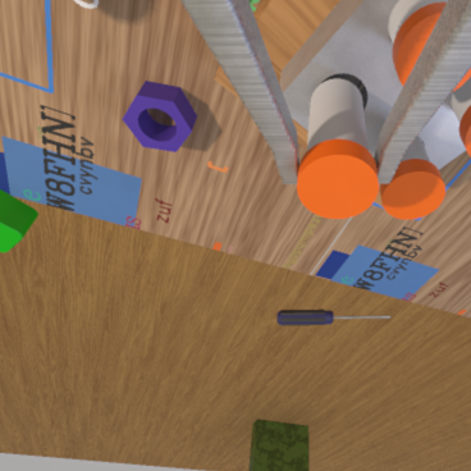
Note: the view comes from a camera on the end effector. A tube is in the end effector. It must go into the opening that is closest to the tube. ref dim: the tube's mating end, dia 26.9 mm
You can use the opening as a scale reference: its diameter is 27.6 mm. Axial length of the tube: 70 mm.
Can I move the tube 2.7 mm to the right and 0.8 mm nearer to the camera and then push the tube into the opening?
Not yet. Swing the tube's tail end 3 degrees to the right, pivoting on its tip. Then make that move, and push it straight in.

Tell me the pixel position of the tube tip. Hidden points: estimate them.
[336, 103]

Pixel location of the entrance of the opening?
[341, 99]

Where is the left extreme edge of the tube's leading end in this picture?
[313, 106]

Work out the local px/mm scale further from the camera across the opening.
1.8

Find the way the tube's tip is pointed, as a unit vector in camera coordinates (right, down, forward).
[0.03, -0.73, 0.68]

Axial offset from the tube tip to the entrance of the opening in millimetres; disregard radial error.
1.7 mm

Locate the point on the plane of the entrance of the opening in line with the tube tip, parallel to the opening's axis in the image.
[336, 101]

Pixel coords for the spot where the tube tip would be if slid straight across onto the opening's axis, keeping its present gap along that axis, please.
[341, 101]

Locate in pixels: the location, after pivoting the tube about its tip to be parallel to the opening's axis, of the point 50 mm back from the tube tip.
[342, 160]

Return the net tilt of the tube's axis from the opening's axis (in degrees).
3 degrees
